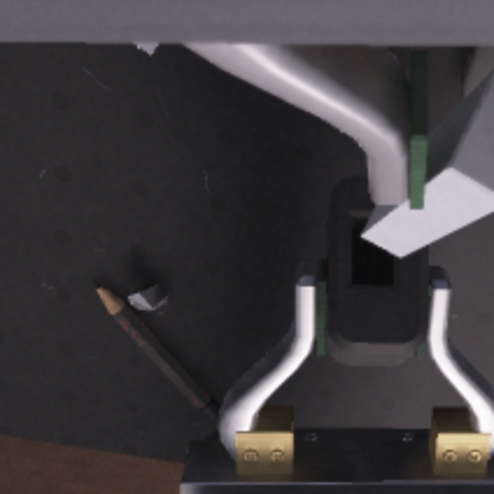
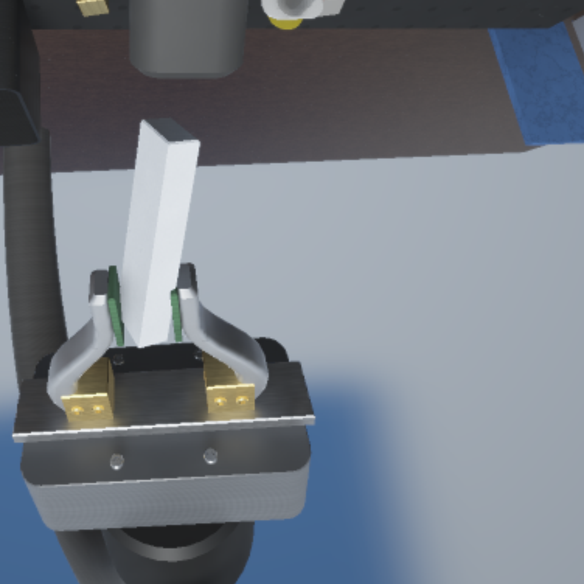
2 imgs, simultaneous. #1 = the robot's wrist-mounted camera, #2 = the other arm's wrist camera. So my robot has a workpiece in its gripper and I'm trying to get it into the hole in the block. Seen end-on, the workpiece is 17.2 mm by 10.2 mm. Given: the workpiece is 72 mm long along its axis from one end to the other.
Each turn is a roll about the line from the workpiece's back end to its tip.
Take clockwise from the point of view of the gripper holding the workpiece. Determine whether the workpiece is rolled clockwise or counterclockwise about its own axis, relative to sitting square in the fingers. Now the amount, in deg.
Clockwise, 27°
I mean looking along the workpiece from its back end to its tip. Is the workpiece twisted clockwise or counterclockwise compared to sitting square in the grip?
Clockwise
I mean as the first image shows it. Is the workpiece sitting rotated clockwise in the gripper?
Yes
